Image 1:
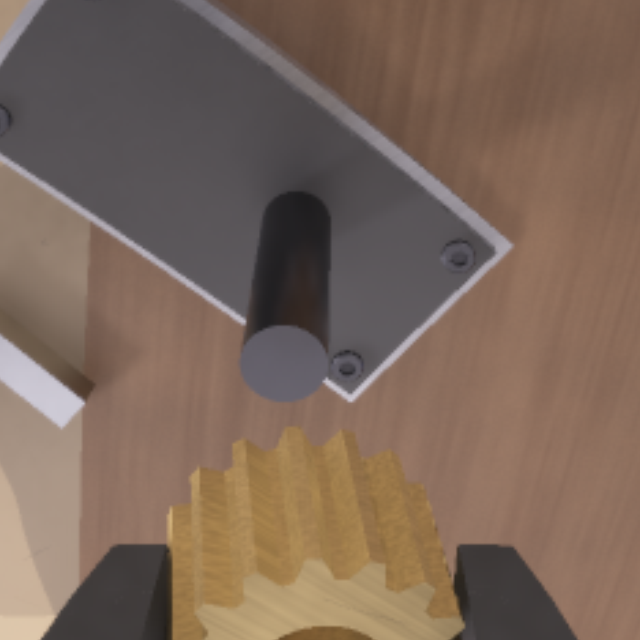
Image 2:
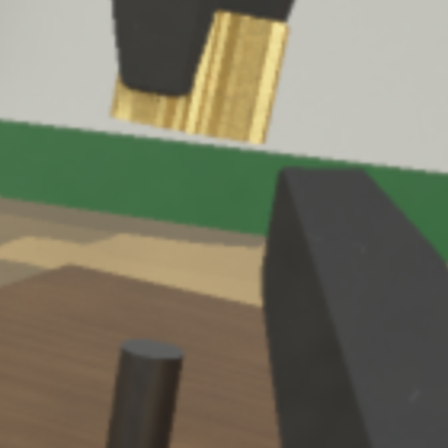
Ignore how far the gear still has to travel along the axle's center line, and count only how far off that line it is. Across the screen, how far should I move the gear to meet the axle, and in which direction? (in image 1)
4 mm to the left
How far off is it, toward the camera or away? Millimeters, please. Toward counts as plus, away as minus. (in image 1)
+2 mm
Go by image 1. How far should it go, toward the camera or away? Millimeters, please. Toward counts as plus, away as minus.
-2 mm
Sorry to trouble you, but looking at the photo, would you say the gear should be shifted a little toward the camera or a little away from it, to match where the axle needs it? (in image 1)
away
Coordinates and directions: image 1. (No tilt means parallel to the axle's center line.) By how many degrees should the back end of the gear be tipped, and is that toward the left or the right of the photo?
7°, toward the left.
